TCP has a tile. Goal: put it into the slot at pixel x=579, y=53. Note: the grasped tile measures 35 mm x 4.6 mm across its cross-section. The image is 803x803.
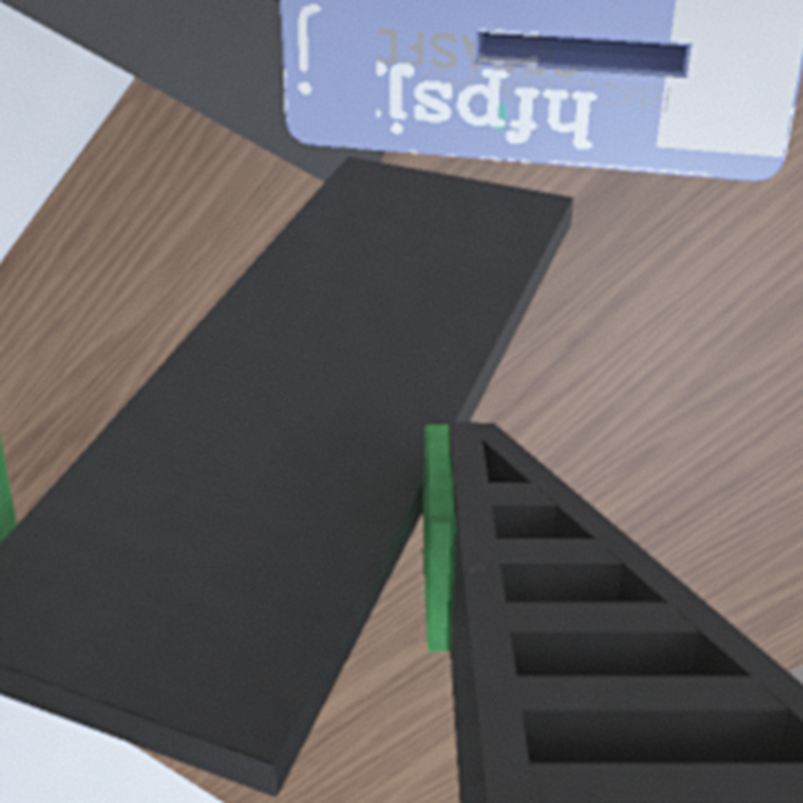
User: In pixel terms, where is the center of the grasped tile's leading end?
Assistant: (457, 188)

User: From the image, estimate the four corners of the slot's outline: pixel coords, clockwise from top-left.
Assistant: (477, 32), (687, 46), (683, 74), (476, 60)

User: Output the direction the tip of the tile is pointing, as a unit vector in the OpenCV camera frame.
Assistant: [0.37, -0.50, 0.78]

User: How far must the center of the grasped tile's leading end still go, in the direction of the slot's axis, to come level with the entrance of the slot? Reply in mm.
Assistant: 41.2 mm

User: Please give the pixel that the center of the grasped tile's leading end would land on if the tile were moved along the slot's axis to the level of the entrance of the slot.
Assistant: (487, 79)

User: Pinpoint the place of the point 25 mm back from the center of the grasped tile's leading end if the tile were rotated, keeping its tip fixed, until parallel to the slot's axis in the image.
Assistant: (432, 278)

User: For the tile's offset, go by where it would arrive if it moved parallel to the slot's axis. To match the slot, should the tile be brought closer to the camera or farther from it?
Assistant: Closer

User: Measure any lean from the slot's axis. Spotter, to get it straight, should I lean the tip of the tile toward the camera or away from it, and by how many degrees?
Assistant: Away from the camera, 2°
